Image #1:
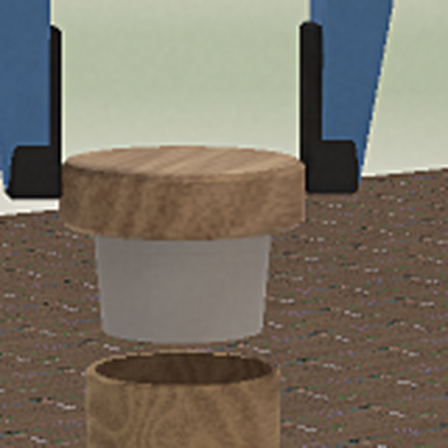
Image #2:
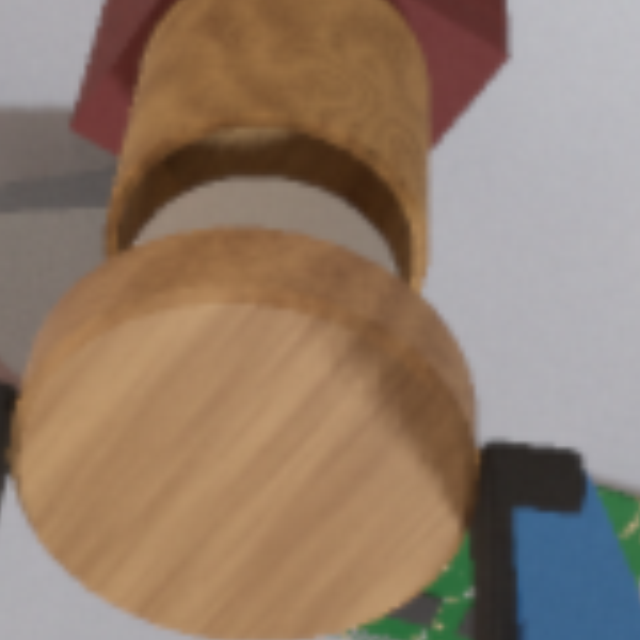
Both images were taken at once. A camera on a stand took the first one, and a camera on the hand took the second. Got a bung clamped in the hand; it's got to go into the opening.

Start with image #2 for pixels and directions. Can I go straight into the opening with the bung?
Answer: Yes. It's lined up and straight, so guide it straight in.
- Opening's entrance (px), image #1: (183, 368)
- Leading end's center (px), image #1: (182, 329)
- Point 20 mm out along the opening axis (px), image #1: (183, 241)
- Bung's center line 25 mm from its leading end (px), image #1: (182, 168)
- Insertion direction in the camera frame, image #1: [0.00, 0.98, 0.18]
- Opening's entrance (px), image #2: (264, 255)
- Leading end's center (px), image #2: (261, 293)
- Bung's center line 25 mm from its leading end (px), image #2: (241, 473)
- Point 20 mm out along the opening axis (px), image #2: (248, 388)
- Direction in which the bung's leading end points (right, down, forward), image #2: [0.13, -0.59, 0.80]
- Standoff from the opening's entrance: 6 mm
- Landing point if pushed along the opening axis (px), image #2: (266, 253)
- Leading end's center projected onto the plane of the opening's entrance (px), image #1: (182, 368)
